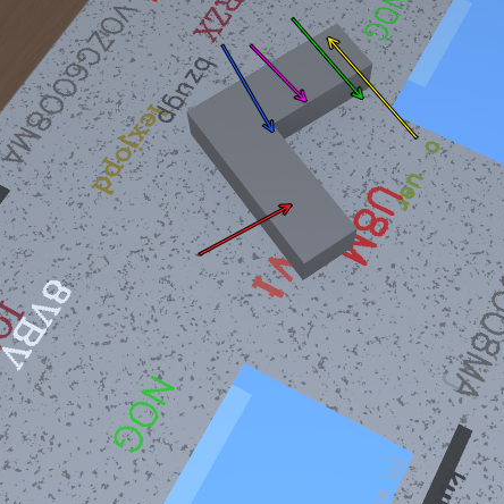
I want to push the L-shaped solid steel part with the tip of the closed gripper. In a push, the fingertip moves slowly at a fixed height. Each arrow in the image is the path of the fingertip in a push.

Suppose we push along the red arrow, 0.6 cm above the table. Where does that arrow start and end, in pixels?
From (199, 254) to (290, 205)

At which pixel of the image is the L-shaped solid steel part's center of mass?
(283, 141)

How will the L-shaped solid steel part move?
It slides, and turns counterclockwise by about 20° (seen from above).
